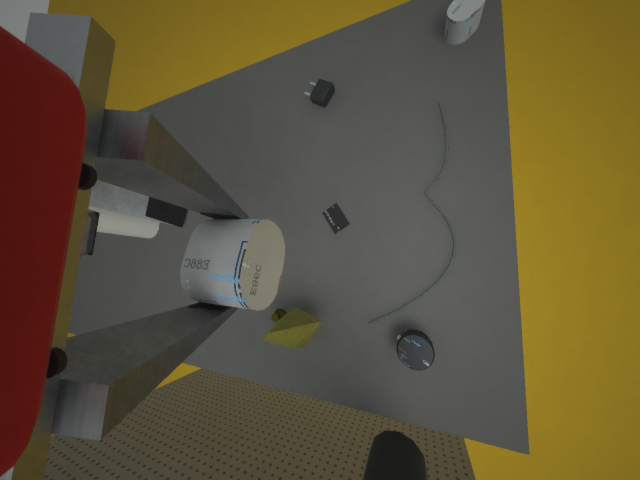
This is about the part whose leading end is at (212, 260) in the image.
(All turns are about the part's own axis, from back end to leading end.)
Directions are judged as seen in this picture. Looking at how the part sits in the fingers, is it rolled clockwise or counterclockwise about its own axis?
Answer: clockwise
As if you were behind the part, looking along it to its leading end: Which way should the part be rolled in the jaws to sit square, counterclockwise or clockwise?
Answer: counterclockwise
